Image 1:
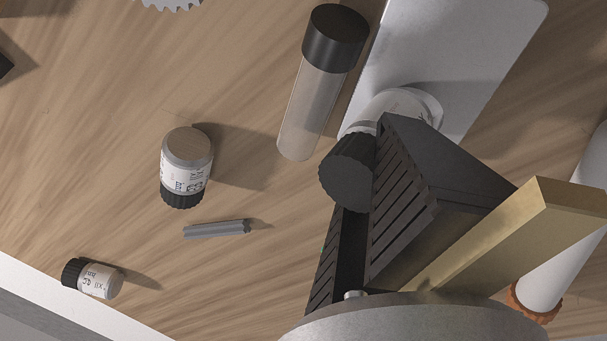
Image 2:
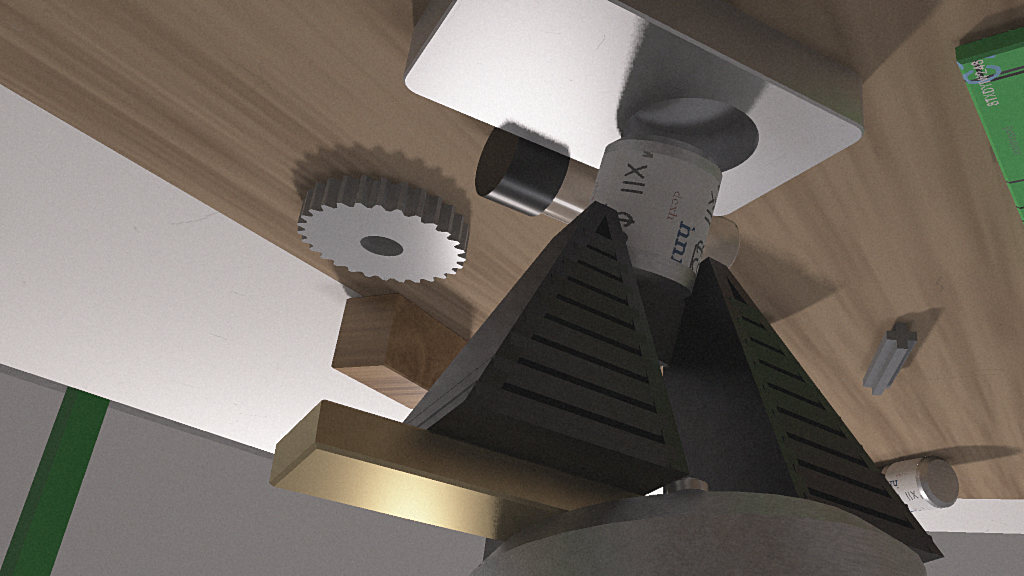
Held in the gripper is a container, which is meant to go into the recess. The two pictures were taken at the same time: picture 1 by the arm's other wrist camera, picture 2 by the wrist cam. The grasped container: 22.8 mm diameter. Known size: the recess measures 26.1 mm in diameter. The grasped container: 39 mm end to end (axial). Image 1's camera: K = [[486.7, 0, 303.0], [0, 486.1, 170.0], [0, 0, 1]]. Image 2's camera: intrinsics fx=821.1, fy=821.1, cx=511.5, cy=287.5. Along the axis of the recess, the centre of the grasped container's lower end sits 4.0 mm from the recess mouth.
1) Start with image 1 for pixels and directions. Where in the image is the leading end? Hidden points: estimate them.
(403, 114)
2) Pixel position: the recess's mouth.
(405, 116)
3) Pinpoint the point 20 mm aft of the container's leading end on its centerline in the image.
(377, 148)
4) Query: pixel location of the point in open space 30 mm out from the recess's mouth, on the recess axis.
(394, 180)
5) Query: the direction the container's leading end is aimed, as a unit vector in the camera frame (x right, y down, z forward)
[0.53, -0.60, 0.61]
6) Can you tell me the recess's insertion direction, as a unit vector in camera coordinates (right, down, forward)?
[0.24, -0.74, 0.63]
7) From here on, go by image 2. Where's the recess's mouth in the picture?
(688, 140)
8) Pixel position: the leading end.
(665, 154)
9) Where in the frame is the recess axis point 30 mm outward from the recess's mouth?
(681, 280)
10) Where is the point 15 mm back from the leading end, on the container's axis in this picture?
(645, 228)
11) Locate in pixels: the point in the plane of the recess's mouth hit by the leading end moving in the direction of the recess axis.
(666, 137)
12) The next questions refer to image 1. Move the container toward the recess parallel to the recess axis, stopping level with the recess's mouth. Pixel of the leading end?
(404, 107)
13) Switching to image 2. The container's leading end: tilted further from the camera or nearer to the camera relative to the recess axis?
nearer
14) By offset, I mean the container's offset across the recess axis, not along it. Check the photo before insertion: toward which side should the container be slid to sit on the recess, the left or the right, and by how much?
The right, 4.2 mm
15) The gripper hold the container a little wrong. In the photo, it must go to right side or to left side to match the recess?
Right side
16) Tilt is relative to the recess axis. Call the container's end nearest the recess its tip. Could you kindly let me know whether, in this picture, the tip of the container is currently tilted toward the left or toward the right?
The tip is tilted toward the right.
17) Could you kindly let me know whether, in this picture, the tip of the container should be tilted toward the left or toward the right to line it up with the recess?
The tip should be tilted toward the left.
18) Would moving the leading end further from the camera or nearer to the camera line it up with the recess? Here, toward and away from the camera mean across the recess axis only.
further
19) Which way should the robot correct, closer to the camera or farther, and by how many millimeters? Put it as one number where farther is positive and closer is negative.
+0.8 mm
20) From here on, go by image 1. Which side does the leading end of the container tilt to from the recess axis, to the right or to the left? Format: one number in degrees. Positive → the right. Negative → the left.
17.4
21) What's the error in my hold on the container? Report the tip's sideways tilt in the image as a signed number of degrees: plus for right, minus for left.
17.4°
